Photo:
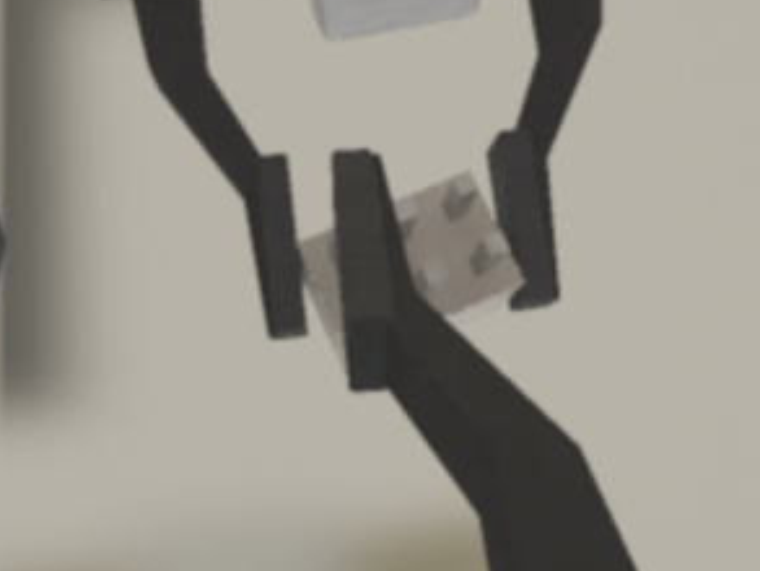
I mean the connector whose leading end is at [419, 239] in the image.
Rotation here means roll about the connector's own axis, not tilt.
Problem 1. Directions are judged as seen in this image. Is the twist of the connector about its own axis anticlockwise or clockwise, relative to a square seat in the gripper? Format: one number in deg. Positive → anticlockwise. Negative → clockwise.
17
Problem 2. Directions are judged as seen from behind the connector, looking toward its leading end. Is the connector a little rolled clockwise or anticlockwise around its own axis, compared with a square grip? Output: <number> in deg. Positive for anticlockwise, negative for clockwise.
-17
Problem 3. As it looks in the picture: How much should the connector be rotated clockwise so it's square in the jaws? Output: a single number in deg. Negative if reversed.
17
